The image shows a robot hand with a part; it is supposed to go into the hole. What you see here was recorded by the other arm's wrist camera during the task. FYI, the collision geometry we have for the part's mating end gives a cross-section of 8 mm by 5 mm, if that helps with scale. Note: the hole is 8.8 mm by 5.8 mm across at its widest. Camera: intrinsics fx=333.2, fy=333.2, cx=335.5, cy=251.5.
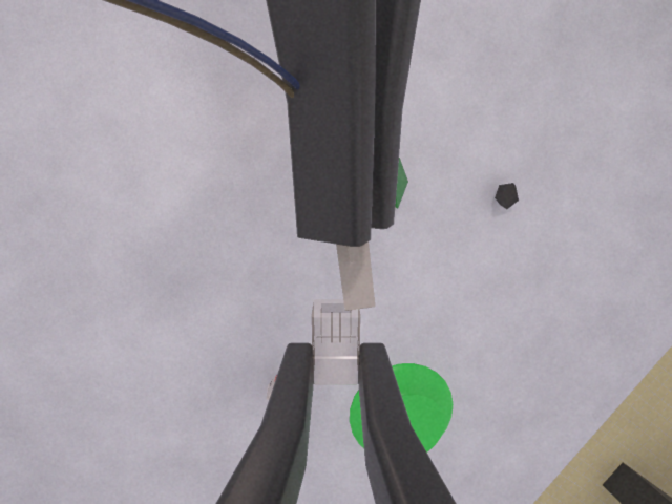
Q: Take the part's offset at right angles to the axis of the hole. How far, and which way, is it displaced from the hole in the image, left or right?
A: 7 mm right

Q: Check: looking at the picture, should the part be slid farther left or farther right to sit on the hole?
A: Farther left

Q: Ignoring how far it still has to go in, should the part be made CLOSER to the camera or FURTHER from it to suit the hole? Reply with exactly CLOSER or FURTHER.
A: FURTHER

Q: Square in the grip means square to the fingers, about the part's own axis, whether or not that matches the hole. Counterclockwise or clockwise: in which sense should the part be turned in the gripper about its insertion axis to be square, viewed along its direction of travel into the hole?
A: Clockwise

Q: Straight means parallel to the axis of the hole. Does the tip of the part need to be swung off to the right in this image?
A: No.
